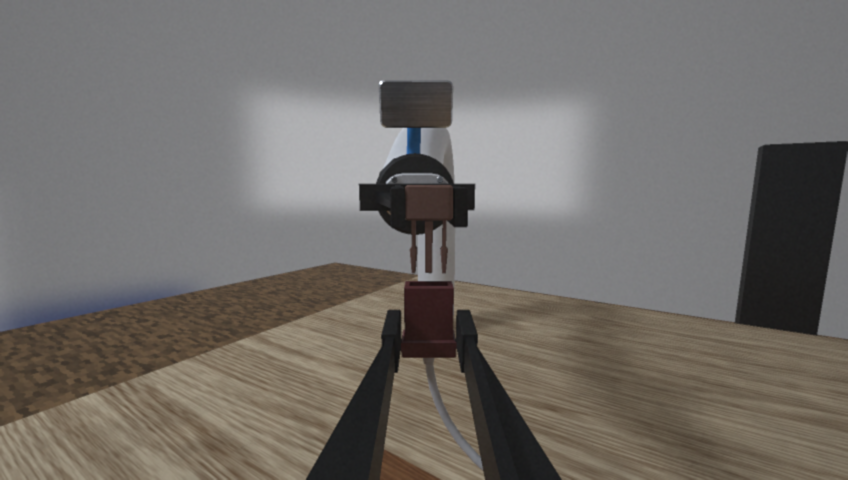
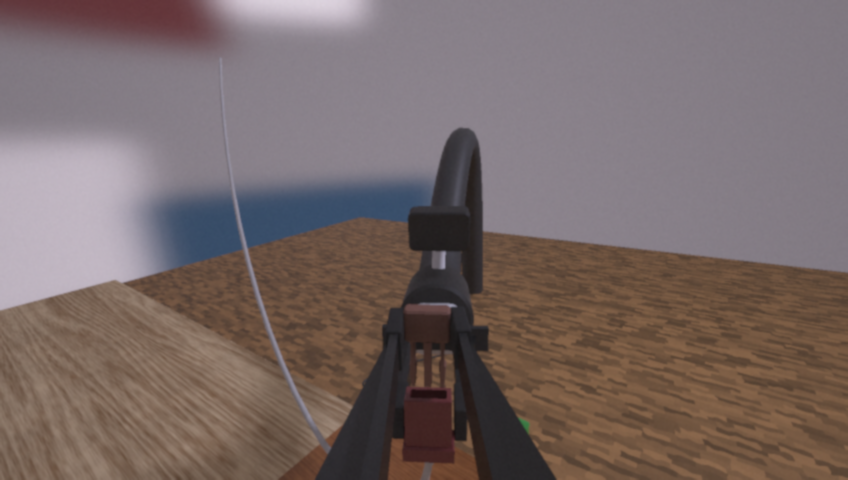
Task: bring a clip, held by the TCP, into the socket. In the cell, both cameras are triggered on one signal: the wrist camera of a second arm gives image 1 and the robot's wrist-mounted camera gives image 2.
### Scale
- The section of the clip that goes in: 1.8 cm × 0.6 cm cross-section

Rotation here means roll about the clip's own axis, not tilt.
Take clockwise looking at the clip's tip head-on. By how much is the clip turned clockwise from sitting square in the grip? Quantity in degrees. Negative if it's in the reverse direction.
-6.2
